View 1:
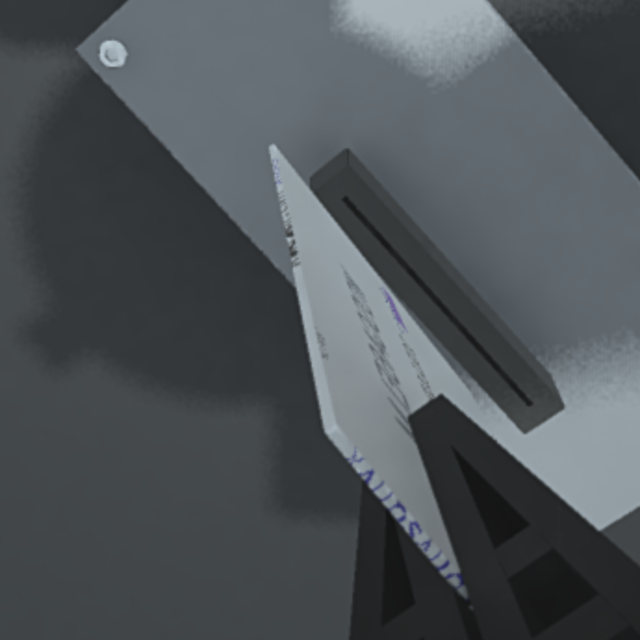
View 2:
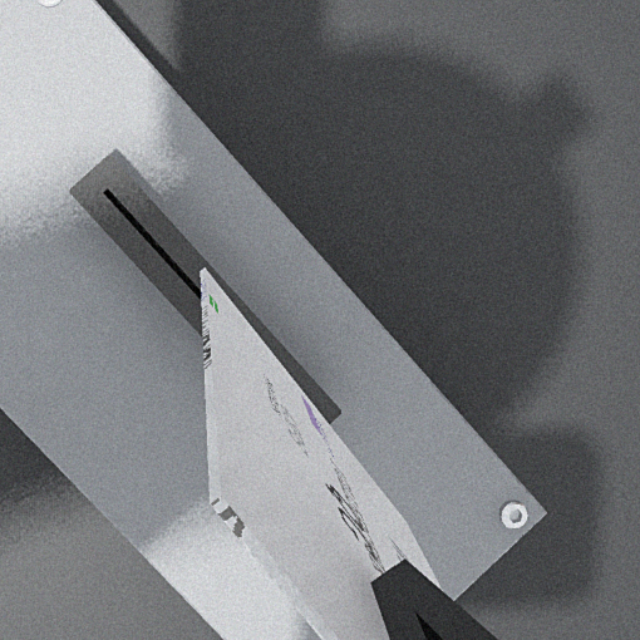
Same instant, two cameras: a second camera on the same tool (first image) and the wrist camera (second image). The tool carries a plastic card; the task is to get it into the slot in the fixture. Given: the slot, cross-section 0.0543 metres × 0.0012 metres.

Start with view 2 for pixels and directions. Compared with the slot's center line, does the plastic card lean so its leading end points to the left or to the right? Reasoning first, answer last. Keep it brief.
Leading end at x=305, y=398
50 mm back along its center line: x=364, y=546
If it were straight, that would be at x=413, y=503
The difference has a component of 47.0 px to the left
At about 9.22 px/mm, that's 47.0 / 9.22 = 5.1 mm
Its rear end leans asin(5.1 / 50) = 6° that way, so its leading end points to the right
Answer: right
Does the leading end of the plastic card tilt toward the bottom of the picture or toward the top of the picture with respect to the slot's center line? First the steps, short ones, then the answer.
Leading end at x=305, y=398
50 mm back along its center line: x=364, y=546
If it were straight, that would be at x=413, y=503
The difference has a component of 41.9 px toward the bottom of the picture
At about 9.27 px/mm, that's 41.9 / 9.27 = 4.5 mm
Its rear end leans asin(4.5 / 50) = 5° that way, so its leading end points toward the top of the picture
Answer: up
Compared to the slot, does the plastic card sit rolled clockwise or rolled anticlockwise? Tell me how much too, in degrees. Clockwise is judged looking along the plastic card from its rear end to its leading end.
clockwise, 4 deg
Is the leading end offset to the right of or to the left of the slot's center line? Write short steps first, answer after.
Leading end at x=305, y=398, slot at x=208, y=304
Gap along the axis ≈ 16.6 mm
Pushed straight in, it lands at x=284, y=378
Its miss has a component of 75.8 px to the right
Scale that way ≈ 5.52 px/mm
Offset = 75.8 / 5.52 = 13.7 mm
Answer: right
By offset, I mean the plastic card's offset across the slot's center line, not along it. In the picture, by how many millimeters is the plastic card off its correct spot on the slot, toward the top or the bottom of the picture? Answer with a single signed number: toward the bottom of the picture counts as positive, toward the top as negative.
+13.6 mm
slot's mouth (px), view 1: x=439, y=303
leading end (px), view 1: x=371, y=271
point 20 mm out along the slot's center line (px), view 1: x=454, y=361
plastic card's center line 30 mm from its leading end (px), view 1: x=407, y=352
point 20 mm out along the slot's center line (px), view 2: x=224, y=319
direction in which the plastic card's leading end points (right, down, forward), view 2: [0.00, -0.15, 0.99]
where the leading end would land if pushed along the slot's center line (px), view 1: x=366, y=232
